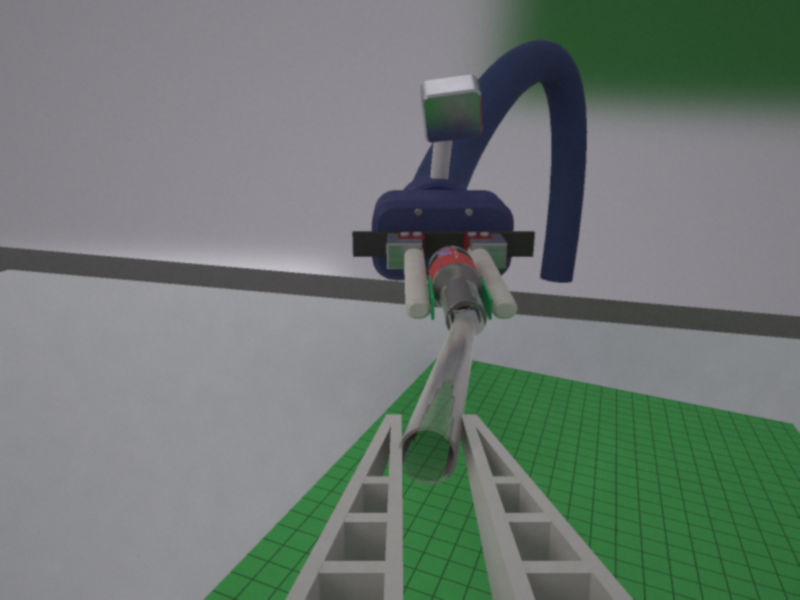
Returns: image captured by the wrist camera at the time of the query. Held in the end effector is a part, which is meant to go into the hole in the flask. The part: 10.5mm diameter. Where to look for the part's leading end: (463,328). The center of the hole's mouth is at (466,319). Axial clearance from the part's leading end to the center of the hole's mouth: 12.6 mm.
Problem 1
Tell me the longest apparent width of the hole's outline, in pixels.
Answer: 30 px

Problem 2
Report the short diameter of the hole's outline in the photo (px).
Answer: 27 px

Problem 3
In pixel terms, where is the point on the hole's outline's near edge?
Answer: (462,306)

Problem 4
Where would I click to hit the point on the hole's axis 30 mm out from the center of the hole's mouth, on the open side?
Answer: (474,348)

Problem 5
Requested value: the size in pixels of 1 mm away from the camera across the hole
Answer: 2.1

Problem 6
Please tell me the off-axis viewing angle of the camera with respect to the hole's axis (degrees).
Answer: 23°

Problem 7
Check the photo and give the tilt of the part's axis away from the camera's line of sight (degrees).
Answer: 9°

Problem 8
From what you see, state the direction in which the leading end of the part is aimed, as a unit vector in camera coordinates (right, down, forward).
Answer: [0.15, -0.10, 0.98]

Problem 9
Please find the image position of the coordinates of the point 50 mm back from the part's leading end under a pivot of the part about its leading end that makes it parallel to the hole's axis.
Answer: (479,386)

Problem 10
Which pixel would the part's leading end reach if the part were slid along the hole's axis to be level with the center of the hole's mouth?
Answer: (460,317)

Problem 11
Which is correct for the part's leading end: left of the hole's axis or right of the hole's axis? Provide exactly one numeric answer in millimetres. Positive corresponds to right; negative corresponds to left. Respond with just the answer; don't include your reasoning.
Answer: -2

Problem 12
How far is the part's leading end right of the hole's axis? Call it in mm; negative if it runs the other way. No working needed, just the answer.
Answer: -2

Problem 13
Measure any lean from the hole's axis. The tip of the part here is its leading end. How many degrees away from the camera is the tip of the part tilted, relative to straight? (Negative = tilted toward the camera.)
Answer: 16°

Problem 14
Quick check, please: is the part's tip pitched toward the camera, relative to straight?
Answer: No

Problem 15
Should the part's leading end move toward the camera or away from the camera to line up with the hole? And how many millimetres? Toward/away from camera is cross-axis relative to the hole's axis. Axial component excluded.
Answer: away, 2 mm

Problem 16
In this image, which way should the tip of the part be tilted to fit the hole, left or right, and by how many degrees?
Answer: Left, 5 degrees

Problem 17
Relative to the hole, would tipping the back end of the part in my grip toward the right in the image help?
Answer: Yes

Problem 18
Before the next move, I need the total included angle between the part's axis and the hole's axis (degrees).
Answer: 17°
